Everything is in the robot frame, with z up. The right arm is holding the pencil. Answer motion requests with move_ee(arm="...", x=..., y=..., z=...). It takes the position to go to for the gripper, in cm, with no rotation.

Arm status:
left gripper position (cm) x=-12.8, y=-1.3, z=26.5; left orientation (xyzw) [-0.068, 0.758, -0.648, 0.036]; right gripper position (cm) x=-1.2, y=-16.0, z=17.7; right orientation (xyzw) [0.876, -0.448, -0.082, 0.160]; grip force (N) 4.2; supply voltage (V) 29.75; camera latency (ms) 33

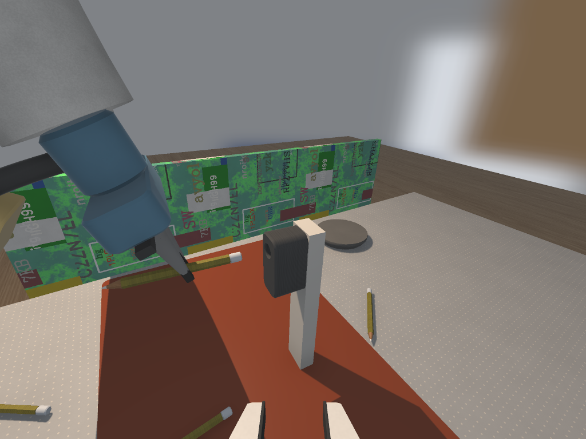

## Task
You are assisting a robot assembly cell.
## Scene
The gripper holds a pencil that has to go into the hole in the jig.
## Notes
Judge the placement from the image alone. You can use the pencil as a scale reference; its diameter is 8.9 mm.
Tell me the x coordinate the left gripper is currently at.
-12.8
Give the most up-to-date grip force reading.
4.2 N
